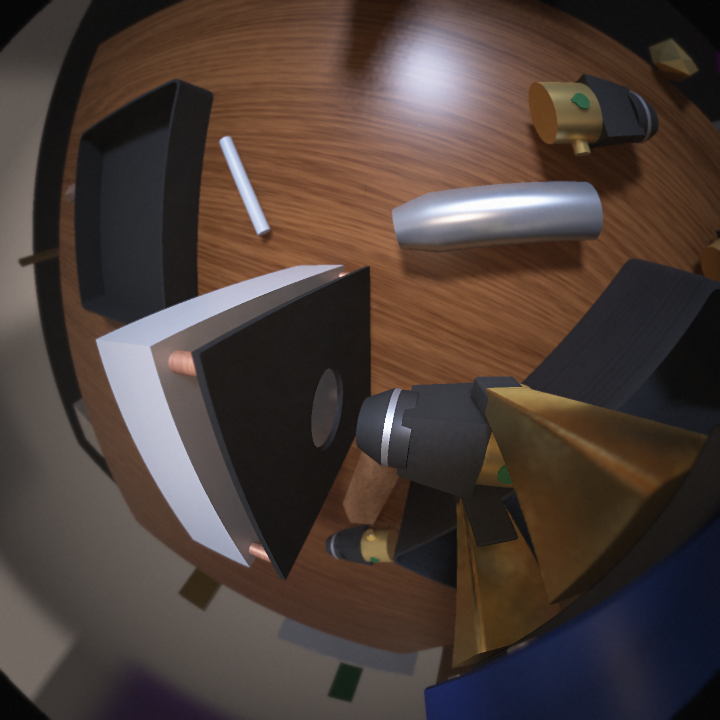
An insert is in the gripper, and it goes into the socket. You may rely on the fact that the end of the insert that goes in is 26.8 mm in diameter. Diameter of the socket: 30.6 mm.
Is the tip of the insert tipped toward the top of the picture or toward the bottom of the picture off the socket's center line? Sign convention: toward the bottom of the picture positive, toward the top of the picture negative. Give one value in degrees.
-2

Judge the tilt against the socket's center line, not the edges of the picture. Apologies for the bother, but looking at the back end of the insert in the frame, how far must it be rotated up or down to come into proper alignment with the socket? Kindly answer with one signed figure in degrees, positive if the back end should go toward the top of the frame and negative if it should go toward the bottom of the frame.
+2°

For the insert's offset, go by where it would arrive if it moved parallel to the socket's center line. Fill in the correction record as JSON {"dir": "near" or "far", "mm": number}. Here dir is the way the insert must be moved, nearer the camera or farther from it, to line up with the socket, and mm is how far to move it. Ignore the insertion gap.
{"dir": "far", "mm": 5}
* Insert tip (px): [364, 422]
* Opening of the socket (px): [329, 408]
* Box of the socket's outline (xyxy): [312, 368, 342, 448]
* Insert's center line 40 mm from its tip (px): [479, 440]
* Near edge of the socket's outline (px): [314, 405]
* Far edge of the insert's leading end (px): [369, 423]
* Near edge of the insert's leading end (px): [357, 422]
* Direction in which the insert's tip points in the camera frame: [-0.95, -0.12, 0.28]
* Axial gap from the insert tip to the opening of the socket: 1.5 cm
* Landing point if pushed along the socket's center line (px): [323, 416]
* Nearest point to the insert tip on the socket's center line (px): [368, 414]
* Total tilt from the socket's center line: 2°
